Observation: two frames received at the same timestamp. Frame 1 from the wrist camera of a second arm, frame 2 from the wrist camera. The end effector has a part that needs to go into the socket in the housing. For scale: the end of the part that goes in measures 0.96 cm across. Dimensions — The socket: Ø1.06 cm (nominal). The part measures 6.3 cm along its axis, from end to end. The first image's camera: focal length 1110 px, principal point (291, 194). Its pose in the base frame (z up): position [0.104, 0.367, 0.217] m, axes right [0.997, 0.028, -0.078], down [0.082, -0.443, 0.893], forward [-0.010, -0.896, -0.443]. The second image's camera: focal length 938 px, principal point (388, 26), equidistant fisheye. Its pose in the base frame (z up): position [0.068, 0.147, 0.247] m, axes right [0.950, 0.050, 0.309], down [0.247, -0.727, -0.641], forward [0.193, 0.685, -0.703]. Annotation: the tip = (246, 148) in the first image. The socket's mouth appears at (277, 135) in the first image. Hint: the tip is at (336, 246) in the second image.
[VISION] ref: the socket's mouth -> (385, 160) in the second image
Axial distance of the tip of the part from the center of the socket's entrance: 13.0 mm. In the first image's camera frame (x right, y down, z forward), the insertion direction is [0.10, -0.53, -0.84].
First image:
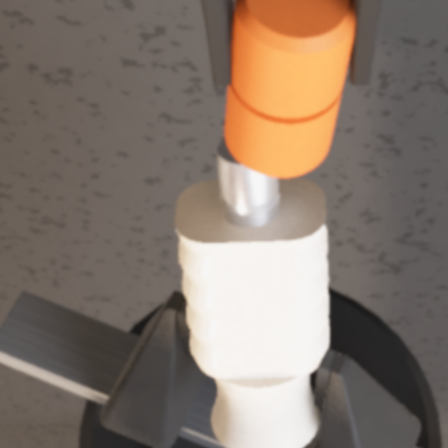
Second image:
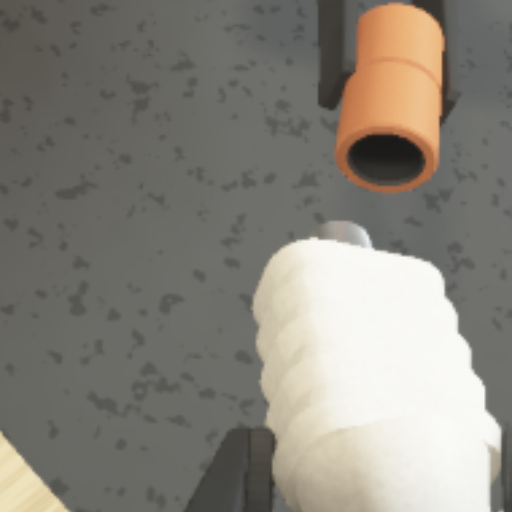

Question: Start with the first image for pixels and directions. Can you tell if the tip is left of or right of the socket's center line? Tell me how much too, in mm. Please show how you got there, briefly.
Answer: Tip at (246, 148), socket at (277, 135)
Gap along the axis ≈ 13.0 mm
Pushed straight in, it lands at (251, 97)
Its miss has a component of 30.6 px left
Scale that way ≈ 6.84 px/mm
Offset = 30.6 / 6.84 = 4.5 mm
=> 4.5 mm left

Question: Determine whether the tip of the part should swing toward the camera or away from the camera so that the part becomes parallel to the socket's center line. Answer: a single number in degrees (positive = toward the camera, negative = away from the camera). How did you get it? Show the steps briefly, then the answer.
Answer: Tip at (246, 148)
50 mm back along its center line: (262, 370)
If it were straight, that would be at (230, 293)
The difference has a component of 80.4 px toward the camera
At about 4.77 px/mm, that's 80.4 / 4.77 = 16.9 mm
Its rear end leans asin(16.9 / 50) = 20° that way, so its tip points away from the camera
=> 20

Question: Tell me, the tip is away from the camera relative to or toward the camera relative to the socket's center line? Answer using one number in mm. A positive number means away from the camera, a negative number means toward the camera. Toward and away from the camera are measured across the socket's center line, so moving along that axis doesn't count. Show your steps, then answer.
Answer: The first image: tip at (246, 148), socket at (277, 135)
The second image: tip at (336, 246), socket at (385, 160)
Let g be the gap along the axis, d the offset away from the first image's camera, and s the offset to the right in the first image
s ≈ -4.5 mm
In the first image it looks 2.8 mm out along the axis: 0.58 g - 0.81 d - 0.02 s = 2.8
In the second image it looks 12.9 mm out along the axis: 0.74 g + 0.65 d + 0.16 s = 12.9
Solving: g = 13.1 mm, d = 6.0 mm
=> 6.0

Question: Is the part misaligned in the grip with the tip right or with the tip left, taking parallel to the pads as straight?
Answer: left

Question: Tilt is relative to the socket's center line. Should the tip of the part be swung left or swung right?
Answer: It should be swung right.

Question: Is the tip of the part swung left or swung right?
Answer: It's swung left.

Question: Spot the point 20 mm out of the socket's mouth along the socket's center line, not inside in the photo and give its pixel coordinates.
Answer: (267, 207)

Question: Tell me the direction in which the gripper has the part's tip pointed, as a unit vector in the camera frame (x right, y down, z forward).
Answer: [-0.04, -0.80, -0.60]

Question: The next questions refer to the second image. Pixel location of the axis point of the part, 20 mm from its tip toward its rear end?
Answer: (358, 338)

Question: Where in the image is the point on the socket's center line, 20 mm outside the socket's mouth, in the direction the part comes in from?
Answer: (375, 270)

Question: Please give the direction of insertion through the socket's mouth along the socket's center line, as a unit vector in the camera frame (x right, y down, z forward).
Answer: [0.07, -0.63, 0.77]

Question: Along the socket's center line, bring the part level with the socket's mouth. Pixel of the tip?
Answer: (345, 178)

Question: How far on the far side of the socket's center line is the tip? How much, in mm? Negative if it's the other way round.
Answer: 5.0

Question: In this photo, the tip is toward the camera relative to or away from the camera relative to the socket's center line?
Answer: away
